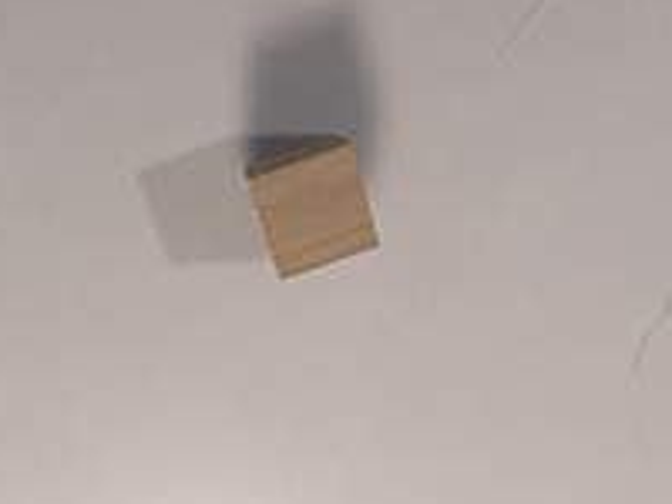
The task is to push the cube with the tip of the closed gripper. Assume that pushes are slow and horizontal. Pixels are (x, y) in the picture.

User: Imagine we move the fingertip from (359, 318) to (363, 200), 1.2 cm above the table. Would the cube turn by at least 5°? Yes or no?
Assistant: Yes

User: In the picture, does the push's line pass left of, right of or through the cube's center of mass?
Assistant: Right of it

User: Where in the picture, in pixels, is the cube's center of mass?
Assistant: (309, 205)

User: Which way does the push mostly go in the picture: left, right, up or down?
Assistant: up
